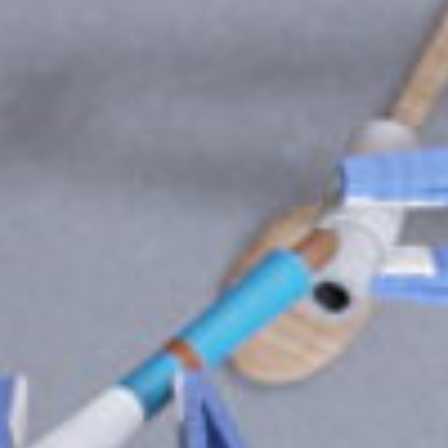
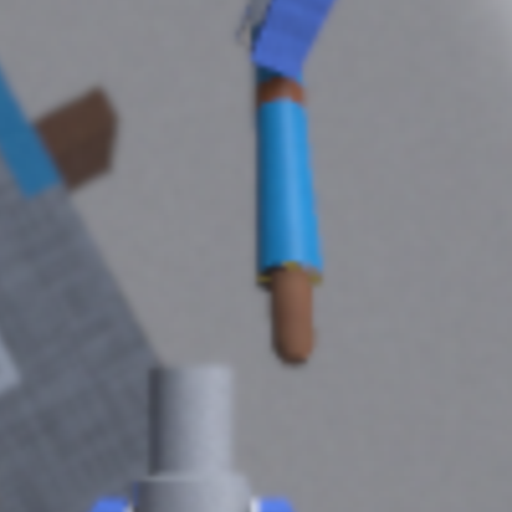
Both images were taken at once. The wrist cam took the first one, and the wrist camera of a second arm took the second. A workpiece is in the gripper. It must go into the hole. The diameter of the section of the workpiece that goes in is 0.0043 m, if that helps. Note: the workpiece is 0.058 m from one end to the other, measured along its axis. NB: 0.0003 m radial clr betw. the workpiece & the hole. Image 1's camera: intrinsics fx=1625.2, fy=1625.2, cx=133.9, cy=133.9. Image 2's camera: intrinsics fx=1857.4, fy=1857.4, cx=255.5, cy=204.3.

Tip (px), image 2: (294, 361)
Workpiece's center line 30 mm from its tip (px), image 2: (279, 109)
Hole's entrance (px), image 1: (330, 297)
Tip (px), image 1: (331, 237)
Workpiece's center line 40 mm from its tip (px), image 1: (124, 409)
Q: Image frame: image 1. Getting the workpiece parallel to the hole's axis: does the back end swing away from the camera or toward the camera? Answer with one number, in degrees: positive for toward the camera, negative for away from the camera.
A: 4.9
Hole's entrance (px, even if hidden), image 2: (190, 368)
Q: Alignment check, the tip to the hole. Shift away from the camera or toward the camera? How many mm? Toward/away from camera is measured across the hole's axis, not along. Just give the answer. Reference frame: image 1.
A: Away, 9.9 mm
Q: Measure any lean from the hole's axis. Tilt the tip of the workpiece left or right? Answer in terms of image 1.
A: Left
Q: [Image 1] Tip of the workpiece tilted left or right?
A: Right
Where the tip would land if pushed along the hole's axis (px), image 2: (294, 367)
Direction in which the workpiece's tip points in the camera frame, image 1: [0.65, -0.43, 0.63]
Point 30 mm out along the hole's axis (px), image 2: (187, 70)
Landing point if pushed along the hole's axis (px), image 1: (332, 234)
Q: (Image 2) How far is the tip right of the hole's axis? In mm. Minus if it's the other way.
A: 10.2
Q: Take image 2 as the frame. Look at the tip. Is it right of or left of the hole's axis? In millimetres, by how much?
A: Right, 10.2 mm
